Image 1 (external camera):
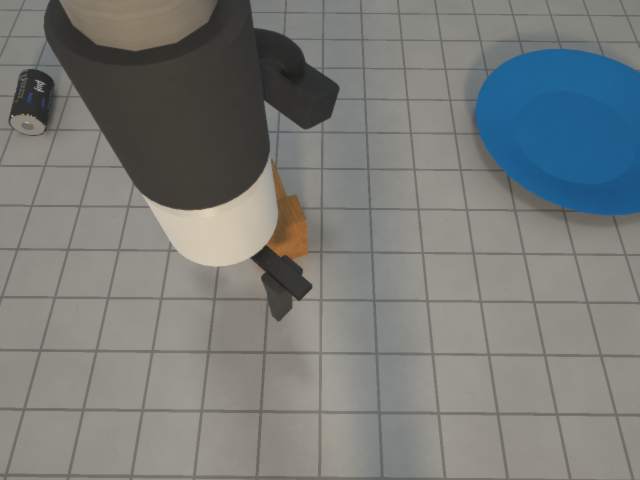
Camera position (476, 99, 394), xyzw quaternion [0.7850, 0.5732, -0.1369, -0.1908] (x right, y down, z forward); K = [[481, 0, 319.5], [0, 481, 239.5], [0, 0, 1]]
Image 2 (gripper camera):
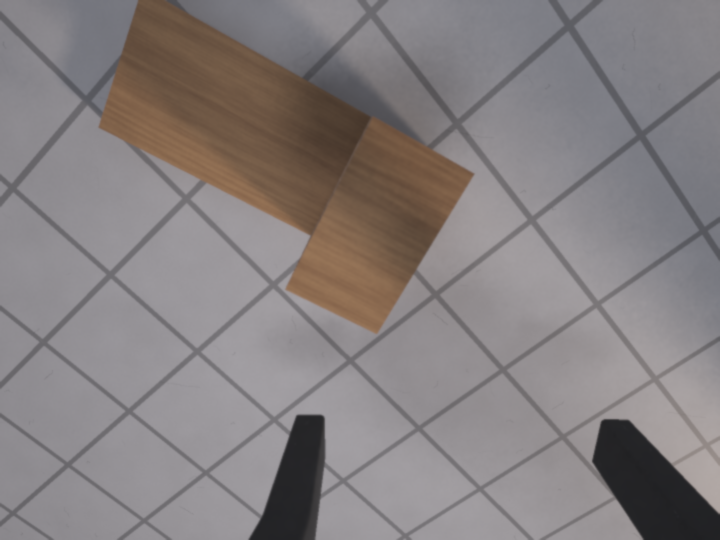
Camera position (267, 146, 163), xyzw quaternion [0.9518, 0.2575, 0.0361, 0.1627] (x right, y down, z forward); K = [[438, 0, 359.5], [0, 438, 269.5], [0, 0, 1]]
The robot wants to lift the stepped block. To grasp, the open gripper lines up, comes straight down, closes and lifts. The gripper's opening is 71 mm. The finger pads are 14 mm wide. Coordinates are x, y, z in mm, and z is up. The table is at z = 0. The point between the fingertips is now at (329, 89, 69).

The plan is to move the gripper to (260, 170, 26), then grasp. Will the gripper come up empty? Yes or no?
Yes

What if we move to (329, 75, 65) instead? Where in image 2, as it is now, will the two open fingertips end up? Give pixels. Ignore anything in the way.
(302, 463) and (555, 467)
